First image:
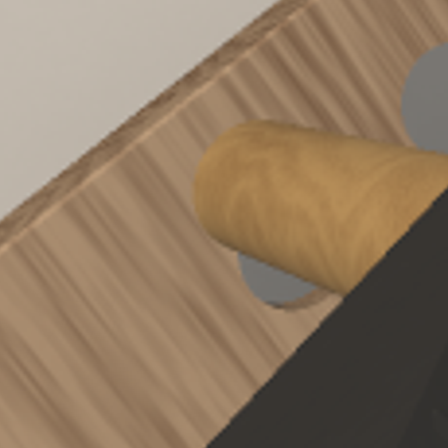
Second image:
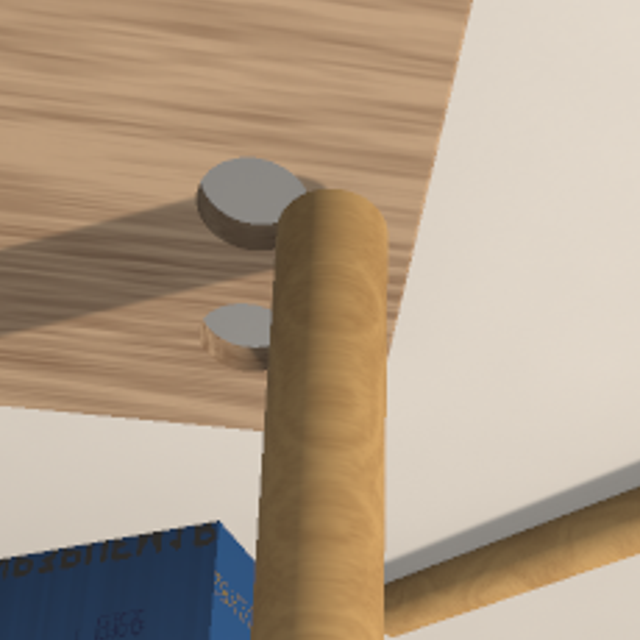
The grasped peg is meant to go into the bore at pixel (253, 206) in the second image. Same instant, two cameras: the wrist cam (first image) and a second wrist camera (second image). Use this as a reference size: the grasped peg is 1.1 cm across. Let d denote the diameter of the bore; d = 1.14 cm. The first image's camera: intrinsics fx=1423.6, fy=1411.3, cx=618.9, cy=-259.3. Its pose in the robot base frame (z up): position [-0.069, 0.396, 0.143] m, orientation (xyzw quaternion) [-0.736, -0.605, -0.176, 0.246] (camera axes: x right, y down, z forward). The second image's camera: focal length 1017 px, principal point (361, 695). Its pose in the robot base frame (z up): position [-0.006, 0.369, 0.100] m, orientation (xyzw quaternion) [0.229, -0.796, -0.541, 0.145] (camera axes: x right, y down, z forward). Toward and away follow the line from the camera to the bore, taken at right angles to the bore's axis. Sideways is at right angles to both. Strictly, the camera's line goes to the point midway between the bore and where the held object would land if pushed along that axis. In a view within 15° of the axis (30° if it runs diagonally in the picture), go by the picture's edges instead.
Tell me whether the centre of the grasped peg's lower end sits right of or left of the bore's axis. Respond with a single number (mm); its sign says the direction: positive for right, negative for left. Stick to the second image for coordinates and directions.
7.9
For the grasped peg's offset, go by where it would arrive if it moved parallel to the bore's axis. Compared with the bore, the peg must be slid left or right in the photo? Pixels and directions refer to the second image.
Left
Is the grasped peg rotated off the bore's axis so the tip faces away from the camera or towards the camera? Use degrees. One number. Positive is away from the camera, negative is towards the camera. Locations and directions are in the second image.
0
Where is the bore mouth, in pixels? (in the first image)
(300, 243)
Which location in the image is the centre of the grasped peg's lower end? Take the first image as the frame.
(256, 184)
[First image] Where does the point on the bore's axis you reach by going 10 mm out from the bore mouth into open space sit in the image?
(345, 259)
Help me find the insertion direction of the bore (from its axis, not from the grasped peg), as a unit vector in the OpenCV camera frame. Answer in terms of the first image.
[-0.56, 0.15, 0.82]
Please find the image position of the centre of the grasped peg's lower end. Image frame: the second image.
(332, 234)
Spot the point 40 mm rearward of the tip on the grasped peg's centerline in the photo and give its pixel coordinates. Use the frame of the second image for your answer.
(319, 594)
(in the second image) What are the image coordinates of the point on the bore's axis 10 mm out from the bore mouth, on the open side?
(247, 284)
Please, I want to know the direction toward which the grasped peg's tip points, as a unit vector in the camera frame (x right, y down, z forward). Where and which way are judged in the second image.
[0.02, -0.93, 0.37]
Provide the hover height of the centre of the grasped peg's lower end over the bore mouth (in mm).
3.3 mm
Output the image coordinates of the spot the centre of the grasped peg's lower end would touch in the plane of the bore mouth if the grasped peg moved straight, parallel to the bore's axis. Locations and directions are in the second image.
(333, 209)
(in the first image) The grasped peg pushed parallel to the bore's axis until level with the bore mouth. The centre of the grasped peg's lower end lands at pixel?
(243, 180)
